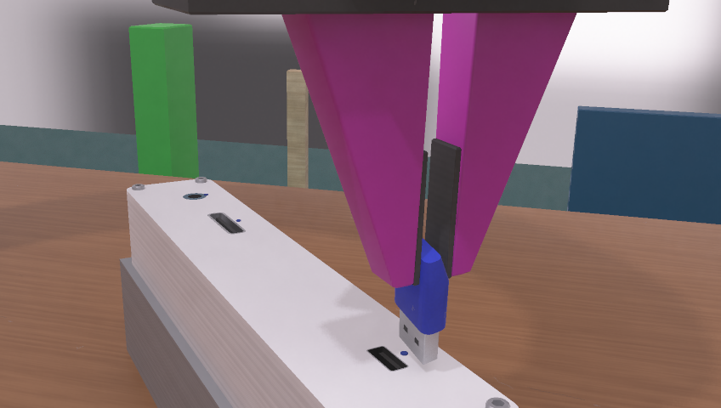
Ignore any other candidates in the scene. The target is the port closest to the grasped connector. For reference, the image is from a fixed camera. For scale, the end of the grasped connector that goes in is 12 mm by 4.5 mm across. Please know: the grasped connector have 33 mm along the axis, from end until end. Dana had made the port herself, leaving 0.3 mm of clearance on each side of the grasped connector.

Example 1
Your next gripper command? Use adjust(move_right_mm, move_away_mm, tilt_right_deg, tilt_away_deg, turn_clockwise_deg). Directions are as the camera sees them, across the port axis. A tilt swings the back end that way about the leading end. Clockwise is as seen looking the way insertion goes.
adjust(-8.0, 1.9, 0, 18, 0)
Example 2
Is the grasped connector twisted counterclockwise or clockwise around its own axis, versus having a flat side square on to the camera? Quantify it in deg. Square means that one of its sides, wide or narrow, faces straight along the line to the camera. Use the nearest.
Counterclockwise, 35°
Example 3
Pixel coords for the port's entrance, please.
(387, 358)
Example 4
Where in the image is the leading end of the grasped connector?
(417, 347)
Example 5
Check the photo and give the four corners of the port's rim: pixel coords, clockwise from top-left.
(366, 350), (383, 346), (408, 366), (391, 371)
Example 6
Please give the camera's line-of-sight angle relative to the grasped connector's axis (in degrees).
44°
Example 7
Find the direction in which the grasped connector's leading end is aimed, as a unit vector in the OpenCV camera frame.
[0.01, 0.82, 0.57]
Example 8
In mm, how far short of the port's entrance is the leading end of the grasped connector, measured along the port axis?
4.7 mm
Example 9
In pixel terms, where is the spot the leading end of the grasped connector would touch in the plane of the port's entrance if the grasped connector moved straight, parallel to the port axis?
(417, 363)
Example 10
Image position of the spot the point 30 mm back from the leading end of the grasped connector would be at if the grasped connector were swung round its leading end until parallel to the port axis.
(422, 239)
